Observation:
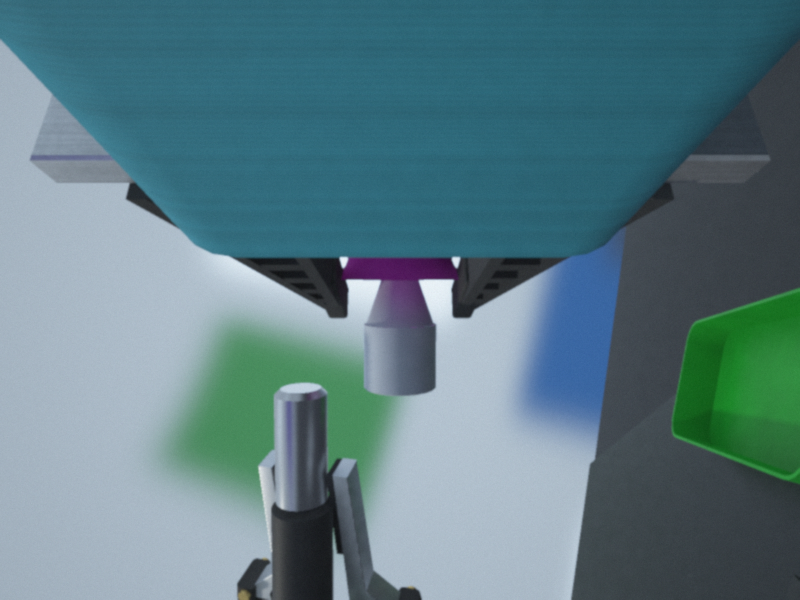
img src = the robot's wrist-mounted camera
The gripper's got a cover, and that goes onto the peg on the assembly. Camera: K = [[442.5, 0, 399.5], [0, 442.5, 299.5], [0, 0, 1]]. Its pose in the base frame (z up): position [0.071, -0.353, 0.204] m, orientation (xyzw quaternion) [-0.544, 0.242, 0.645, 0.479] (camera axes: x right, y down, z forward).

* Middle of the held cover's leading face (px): (400, 386)
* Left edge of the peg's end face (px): (280, 388)
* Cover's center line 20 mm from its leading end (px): (399, 325)
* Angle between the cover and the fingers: 66.7°
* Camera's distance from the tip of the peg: 15.1 cm
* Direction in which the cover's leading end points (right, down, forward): [0.00, 1.00, 0.06]
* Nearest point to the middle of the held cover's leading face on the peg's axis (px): (300, 385)
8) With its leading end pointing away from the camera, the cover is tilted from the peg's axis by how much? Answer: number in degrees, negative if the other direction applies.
0.0
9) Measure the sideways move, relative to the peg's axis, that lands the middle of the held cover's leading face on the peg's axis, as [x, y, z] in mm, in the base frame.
[-2.4, -10.0, 30.9]
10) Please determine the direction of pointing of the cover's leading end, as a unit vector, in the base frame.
[-0.91, -0.38, -0.19]
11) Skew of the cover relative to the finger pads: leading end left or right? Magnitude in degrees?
0.1° right
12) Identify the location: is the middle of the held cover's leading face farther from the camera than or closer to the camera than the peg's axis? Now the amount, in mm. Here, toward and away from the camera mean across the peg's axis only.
5.5 mm closer
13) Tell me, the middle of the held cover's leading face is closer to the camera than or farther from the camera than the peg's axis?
Closer
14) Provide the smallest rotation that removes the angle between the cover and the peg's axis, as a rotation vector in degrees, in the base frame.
[0, 0, 0]
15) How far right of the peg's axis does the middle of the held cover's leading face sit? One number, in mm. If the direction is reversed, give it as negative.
32.1
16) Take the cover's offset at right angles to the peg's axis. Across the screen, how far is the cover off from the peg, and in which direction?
32.1 mm to the right
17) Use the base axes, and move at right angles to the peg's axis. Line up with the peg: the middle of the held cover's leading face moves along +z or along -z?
+z
